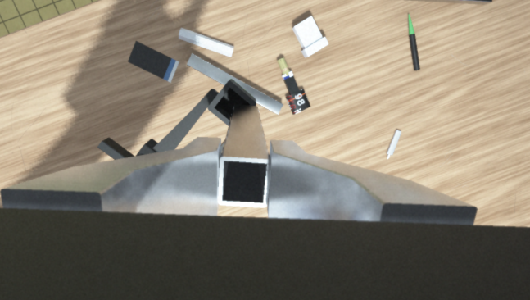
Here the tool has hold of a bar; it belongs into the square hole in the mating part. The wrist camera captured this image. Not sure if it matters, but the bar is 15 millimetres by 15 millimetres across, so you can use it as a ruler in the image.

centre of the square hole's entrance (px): (232, 106)
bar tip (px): (245, 117)
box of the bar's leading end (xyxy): [232, 104, 258, 130]
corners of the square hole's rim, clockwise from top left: (230, 87), (250, 104), (234, 124), (213, 107)
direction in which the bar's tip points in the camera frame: [-0.02, -0.33, 0.94]
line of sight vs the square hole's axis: 7°
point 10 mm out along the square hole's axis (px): (231, 108)
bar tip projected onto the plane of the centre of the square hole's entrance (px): (245, 117)
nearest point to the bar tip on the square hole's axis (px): (231, 106)
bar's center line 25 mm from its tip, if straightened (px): (244, 124)
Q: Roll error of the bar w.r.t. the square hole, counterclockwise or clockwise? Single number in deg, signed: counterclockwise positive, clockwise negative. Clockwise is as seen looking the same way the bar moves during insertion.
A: 36
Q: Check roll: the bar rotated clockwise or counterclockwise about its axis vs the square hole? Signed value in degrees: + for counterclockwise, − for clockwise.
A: 36
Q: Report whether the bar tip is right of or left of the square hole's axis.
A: right
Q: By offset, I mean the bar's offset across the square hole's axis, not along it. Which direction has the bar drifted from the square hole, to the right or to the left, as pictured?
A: It has drifted to the right.
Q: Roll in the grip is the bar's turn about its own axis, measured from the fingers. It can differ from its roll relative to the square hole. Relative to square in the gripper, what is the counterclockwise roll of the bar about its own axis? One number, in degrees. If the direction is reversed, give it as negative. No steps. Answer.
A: -2
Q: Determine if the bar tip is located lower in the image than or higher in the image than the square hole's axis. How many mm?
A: 7 mm lower
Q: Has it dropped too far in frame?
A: Yes
